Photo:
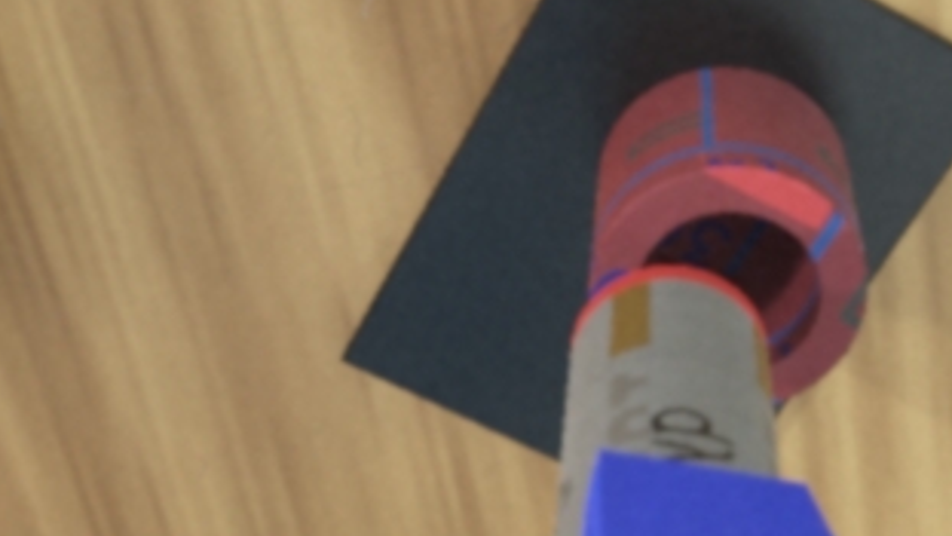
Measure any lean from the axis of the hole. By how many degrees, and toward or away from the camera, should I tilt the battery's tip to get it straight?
3 degrees, toward the camera.

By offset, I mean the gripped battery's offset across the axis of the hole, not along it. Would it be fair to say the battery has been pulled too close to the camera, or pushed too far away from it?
pulled

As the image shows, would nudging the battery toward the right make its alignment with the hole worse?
No

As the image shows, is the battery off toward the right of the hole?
No

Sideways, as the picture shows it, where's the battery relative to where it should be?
Too far left
